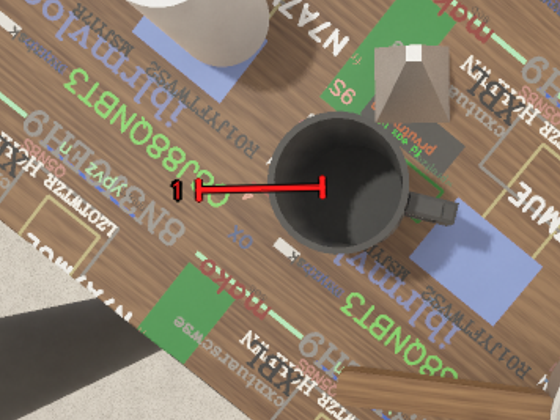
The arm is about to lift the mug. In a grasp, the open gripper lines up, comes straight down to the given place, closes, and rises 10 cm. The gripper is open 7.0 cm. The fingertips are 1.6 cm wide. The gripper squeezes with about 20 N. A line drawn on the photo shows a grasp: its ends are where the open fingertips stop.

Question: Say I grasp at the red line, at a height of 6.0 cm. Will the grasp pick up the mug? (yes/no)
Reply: yes
